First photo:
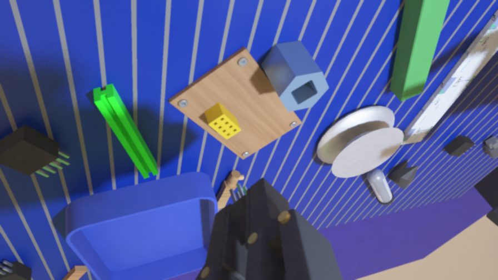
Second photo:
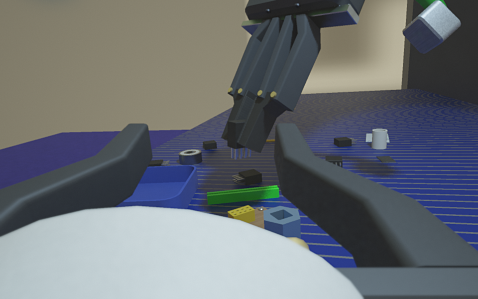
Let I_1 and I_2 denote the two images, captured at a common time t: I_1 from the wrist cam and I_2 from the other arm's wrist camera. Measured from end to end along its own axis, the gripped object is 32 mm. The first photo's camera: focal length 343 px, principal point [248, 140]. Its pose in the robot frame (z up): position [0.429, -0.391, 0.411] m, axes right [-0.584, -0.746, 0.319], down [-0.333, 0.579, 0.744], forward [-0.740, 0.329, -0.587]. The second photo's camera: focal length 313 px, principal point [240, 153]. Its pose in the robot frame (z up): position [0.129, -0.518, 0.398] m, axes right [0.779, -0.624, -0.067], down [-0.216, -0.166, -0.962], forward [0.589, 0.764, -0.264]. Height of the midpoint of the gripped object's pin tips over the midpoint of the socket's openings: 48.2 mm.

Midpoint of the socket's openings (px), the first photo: [225, 127]
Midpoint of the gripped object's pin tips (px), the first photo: [243, 191]
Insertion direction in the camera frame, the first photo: [-0.32, -0.74, 0.59]
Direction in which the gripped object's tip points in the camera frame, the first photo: [-0.31, -0.69, 0.66]
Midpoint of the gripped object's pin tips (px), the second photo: [241, 157]
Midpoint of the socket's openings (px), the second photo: [241, 210]
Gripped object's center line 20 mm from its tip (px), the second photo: [241, 134]
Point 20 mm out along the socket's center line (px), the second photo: [239, 189]
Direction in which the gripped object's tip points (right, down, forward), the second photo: [-0.02, 0.97, 0.26]
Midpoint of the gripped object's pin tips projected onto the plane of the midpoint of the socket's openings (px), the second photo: [244, 208]
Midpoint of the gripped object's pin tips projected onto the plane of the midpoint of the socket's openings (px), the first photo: [219, 125]

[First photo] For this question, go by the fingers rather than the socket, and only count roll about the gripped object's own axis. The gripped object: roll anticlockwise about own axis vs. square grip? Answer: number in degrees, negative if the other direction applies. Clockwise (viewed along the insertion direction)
0

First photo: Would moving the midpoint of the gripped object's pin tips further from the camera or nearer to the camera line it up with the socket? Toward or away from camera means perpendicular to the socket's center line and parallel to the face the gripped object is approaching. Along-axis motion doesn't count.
Further

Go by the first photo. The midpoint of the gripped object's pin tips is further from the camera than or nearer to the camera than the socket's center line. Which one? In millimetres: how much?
Nearer, 3.8 mm

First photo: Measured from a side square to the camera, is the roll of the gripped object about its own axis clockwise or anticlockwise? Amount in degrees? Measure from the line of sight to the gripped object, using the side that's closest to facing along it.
Anticlockwise, 28°

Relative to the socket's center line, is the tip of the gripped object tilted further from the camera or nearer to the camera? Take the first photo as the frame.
Further

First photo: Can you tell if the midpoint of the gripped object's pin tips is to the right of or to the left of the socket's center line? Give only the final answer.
Left

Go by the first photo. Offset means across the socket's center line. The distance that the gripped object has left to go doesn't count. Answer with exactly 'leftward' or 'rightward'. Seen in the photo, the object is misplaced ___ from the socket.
leftward

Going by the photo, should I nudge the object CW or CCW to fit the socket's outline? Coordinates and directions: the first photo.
Nudge it 8° CW.
